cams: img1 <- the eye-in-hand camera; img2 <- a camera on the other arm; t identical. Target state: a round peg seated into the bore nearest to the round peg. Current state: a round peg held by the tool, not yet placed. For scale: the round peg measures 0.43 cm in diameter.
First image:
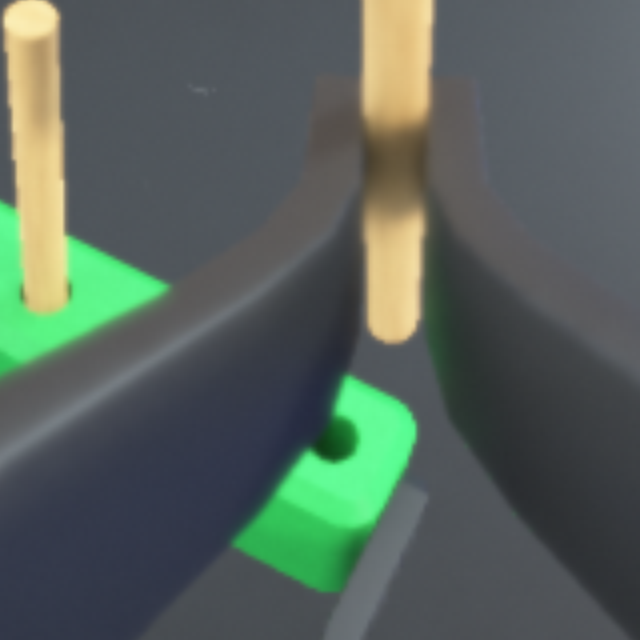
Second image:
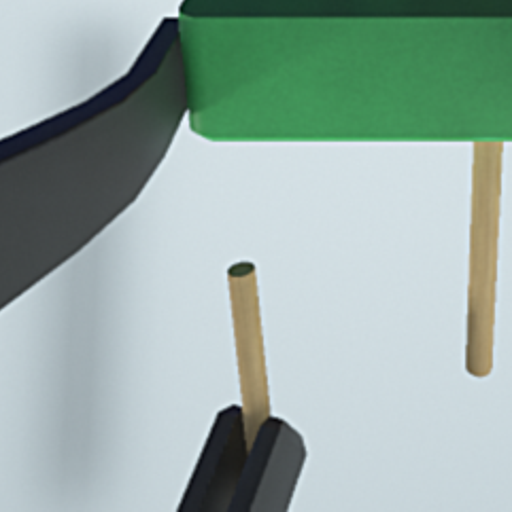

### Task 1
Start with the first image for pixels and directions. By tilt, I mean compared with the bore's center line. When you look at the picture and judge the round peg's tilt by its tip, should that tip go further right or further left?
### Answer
The tip should go further left.

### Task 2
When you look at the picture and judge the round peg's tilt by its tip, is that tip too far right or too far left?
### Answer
The tip is too far right.

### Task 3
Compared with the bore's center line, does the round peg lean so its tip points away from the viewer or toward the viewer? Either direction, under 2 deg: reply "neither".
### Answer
Away

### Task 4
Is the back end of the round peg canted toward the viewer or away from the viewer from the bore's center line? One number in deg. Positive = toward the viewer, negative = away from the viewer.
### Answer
8.0

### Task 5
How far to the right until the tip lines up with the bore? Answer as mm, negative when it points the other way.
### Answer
-3
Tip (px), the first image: [392, 319]
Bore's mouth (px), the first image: [333, 437]
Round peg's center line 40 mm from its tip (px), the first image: [396, 82]
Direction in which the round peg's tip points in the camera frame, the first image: [-0.01, 0.58, 0.81]
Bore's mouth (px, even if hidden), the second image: [248, 121]
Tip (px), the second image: [241, 269]
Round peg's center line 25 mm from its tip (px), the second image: [257, 414]
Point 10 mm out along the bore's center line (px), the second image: [252, 181]
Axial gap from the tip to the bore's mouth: 26 mm
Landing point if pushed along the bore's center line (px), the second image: [229, 120]
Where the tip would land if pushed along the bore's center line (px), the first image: [357, 448]

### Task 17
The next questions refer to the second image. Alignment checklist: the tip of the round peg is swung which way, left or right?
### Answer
left

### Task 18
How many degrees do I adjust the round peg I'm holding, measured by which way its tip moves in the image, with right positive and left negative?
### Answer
1.9°
